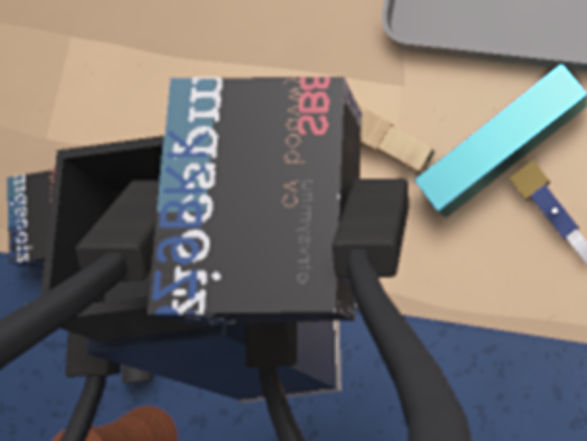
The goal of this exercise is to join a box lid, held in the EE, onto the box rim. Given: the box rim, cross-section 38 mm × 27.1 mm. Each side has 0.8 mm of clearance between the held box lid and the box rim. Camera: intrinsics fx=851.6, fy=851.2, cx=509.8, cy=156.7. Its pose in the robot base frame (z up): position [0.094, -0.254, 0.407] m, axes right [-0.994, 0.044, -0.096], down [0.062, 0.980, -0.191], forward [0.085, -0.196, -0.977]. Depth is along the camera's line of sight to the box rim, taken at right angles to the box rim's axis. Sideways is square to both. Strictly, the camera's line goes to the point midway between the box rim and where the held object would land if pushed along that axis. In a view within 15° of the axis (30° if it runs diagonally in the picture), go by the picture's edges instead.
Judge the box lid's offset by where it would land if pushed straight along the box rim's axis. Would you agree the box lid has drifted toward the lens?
Yes

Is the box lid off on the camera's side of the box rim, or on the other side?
the camera's side

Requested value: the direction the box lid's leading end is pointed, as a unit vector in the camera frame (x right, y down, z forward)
[-0.01, 0.26, 0.96]

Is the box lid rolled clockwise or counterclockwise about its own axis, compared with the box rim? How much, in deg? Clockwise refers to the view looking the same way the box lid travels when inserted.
6 degrees clockwise

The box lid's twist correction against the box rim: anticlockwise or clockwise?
The twist correction is anticlockwise.

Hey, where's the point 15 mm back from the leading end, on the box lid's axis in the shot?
(259, 198)

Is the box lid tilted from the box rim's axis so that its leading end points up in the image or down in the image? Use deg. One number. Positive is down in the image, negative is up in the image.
-3

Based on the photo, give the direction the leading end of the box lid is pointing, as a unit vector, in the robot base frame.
[0.11, 0.07, -0.99]

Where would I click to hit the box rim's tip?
(110, 223)

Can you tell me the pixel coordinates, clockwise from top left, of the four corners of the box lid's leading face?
(208, 114), (362, 113), (355, 321), (191, 323)

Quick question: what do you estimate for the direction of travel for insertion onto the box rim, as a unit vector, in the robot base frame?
[0.01, 0.20, -0.98]

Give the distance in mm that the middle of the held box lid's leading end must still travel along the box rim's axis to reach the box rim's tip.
4.3 mm

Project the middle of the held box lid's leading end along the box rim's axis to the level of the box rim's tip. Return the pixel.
(286, 221)

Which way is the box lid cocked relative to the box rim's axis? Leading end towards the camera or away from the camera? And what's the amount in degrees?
9 degrees away

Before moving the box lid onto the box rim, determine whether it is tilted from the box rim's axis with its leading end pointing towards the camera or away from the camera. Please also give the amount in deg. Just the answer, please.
9 degrees away

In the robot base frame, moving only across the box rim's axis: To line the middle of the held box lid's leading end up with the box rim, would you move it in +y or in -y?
-y

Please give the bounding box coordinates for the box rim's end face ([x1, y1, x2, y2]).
[37, 133, 177, 321]

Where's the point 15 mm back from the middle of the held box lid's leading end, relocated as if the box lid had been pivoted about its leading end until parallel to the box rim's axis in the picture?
(252, 188)

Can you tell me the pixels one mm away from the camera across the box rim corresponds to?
4.1

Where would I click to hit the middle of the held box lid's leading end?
(279, 214)

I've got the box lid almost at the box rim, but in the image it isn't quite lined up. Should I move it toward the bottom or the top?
bottom

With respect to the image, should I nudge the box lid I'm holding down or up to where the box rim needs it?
down
